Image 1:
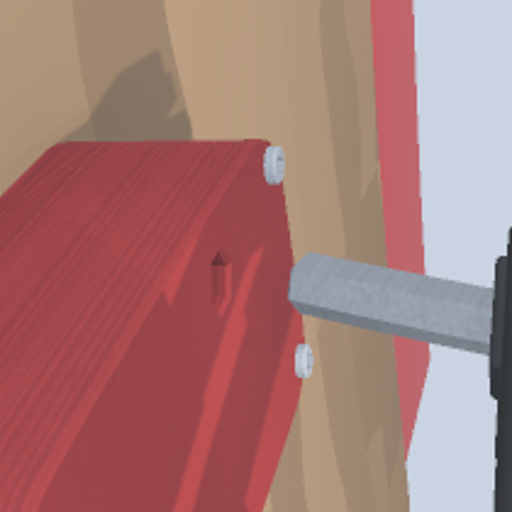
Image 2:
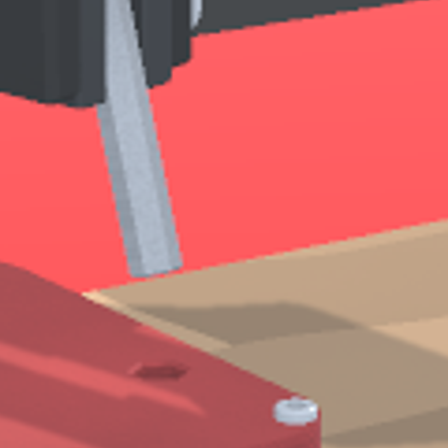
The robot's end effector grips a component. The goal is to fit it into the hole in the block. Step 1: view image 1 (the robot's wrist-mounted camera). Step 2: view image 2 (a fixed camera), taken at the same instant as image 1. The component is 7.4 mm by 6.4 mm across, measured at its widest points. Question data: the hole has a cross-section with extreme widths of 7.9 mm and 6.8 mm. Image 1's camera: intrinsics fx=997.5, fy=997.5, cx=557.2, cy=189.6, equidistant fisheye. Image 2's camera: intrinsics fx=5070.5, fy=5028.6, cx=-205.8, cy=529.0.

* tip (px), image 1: (300, 282)
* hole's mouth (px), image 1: (221, 281)
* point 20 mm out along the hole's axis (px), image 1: (374, 284)
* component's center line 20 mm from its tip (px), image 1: (456, 315)
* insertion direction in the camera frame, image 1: [-1.00, 0.00, 0.00]
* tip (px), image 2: (157, 273)
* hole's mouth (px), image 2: (159, 370)
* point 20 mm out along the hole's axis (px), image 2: (157, 232)
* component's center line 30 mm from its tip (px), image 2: (114, 61)
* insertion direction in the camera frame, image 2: [0.04, 0.93, 0.37]
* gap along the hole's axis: 12.1 mm
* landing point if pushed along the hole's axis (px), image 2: (157, 355)
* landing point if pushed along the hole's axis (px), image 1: (205, 280)
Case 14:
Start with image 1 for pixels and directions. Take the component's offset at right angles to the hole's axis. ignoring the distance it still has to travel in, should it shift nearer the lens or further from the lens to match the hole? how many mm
further from the lens, 6.0 mm
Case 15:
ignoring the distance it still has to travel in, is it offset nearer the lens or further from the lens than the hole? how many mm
nearer the lens, 6.0 mm
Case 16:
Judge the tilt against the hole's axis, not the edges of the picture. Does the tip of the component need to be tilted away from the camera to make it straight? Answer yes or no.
no
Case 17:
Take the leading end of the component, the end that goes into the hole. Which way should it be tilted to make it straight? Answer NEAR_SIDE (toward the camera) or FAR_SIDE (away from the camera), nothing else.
NEAR_SIDE
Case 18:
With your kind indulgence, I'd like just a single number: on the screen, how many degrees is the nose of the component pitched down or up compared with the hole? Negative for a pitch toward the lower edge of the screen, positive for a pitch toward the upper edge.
+10°
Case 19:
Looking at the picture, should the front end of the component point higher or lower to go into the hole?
lower
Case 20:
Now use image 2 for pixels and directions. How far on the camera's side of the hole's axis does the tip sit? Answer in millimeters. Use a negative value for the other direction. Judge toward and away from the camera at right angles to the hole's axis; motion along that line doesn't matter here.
-6.0
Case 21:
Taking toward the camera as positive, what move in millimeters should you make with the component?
6.0 mm
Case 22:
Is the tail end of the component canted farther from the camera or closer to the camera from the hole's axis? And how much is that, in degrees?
farther, 13°
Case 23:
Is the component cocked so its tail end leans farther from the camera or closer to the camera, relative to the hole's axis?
farther
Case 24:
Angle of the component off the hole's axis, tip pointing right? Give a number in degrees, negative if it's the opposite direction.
11
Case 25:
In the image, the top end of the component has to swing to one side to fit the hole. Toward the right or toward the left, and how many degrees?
Toward the right, 11°
